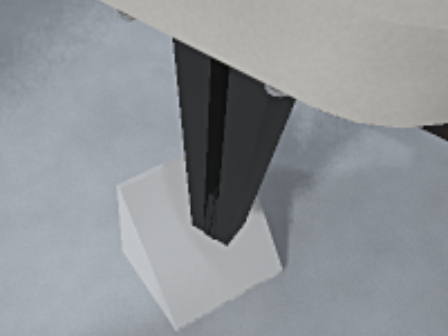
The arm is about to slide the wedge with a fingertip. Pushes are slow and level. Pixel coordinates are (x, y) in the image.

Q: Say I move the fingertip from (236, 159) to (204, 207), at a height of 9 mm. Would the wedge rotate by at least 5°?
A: No.
